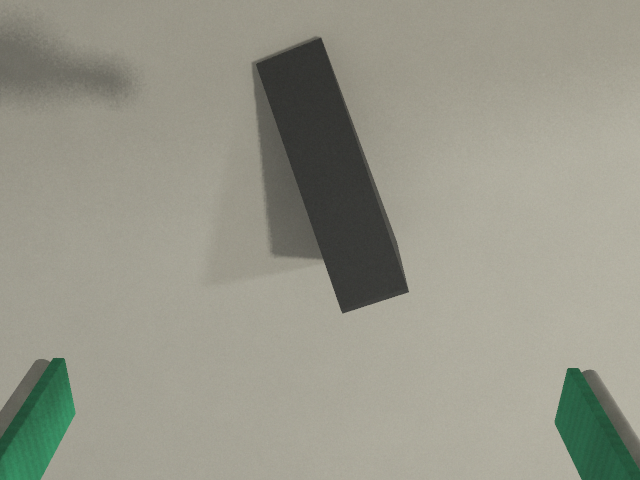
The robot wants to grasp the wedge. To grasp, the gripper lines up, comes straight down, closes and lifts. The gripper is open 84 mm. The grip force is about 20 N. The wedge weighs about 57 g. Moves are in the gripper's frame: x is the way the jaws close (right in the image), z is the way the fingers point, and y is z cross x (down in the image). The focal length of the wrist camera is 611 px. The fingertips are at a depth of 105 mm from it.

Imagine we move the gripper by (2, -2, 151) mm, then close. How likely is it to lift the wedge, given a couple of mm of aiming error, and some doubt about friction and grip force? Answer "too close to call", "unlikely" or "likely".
too close to call
